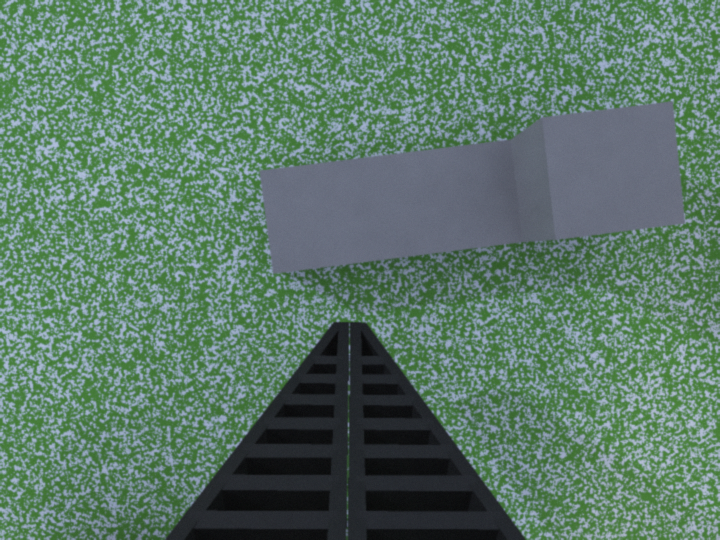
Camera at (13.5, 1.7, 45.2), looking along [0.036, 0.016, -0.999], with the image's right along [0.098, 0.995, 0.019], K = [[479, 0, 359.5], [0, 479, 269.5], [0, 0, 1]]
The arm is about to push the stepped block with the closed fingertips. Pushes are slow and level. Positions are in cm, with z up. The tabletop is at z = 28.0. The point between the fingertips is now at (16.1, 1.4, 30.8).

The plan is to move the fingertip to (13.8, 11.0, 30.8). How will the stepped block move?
It slides along with almost no turn.
